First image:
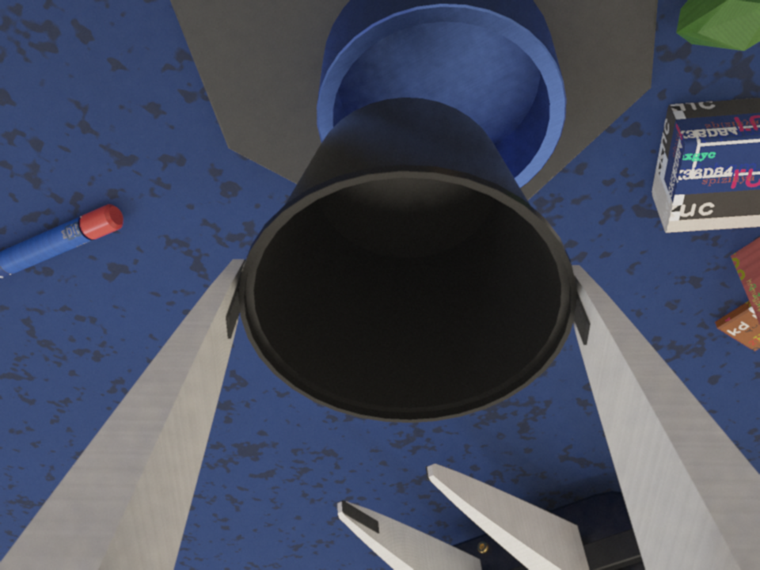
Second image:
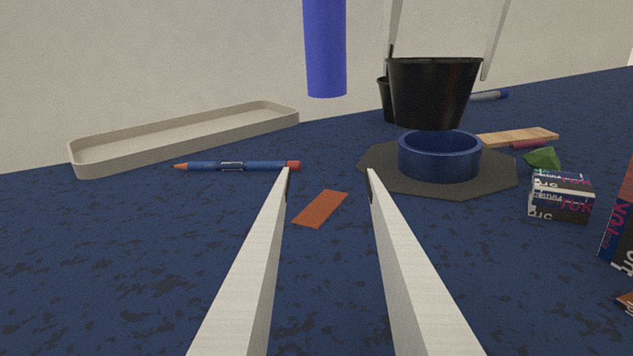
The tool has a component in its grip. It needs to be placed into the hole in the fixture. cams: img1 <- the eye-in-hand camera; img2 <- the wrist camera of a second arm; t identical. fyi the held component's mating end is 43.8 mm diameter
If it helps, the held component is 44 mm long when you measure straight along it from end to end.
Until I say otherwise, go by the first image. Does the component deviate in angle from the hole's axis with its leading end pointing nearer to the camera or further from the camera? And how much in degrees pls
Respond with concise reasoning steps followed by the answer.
If it were straight, the component would be seen about 39° from end-on
It's seen about 33° from end-on
Its rear end leans 39 - 33 = 6° nearer to the camera, so its leading end points further from the camera
Answer: further, 6 deg
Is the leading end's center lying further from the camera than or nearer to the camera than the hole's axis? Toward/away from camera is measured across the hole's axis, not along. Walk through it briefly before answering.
The first image: leading end at [406, 184], hole at [440, 122]
The second image: leading end at [426, 124], hole at [439, 140]
Let g be the gap along the axis, d the offset away from the first image's camera, and s the offset to the right in the first image
s ≈ -8.4 mm
In the first image it looks 13.3 mm out along the axis: 0.57 g + 0.82 d + 0.03 s = 13.3
In the second image it looks 10.6 mm out along the axis: 0.94 g - 0.33 d - 0.06 s = 10.6
Solving: g = 13.3 mm, d = 7.3 mm
Answer: further
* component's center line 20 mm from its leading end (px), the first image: [406, 236]
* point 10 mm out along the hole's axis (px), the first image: [442, 148]
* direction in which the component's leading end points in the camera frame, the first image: [0.03, -0.65, 0.76]
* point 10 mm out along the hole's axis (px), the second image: [440, 126]
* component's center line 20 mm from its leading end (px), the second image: [429, 95]
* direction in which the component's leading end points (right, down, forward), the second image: [0.01, 0.94, 0.35]
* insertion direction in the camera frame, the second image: [0.06, 0.90, 0.43]
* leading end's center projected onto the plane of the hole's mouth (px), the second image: [425, 141]
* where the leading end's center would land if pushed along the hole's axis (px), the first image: [406, 149]
